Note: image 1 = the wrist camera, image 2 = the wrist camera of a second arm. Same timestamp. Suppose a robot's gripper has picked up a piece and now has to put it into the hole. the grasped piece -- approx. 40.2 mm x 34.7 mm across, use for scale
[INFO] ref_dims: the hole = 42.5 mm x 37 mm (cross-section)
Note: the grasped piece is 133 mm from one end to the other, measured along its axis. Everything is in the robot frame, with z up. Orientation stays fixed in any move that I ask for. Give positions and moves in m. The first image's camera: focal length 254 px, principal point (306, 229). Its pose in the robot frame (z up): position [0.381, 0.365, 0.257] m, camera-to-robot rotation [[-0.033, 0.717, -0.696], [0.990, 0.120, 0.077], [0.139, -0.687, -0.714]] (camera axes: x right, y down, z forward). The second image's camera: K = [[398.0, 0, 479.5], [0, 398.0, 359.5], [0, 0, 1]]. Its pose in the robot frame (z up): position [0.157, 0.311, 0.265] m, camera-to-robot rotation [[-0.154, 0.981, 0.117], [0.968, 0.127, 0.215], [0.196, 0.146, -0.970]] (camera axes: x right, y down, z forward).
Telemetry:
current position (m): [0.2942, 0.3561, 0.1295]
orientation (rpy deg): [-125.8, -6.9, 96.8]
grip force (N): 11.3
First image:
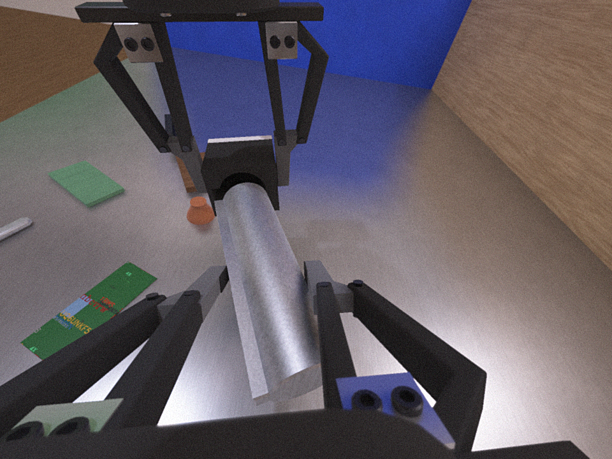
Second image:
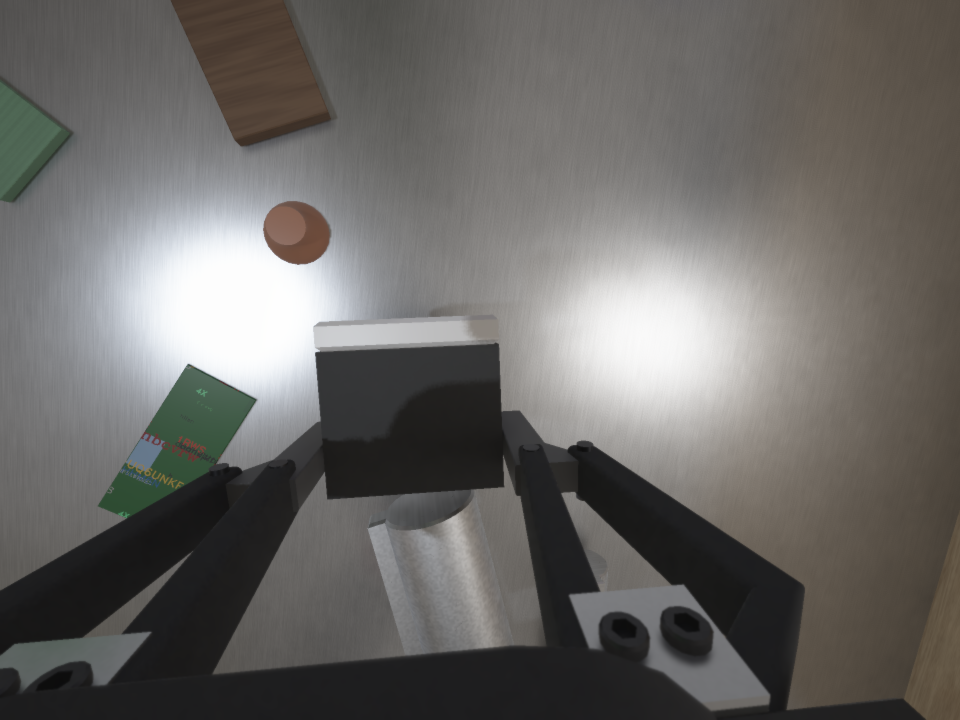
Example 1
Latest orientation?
[-125.8, -6.9, 96.8]

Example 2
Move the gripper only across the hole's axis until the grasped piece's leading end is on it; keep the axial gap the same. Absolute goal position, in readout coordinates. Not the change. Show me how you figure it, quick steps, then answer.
Now at [0.2942, 0.3561, 0.1295]
Move by [0.0004, -0.0018, -0.0007]
x: 0.2942 + 0.0004 = 0.2946
y: 0.3561 - 0.0018 = 0.3543
z: 0.1295 - 0.0007 = 0.1288
Answer: [0.2946, 0.3543, 0.1288]
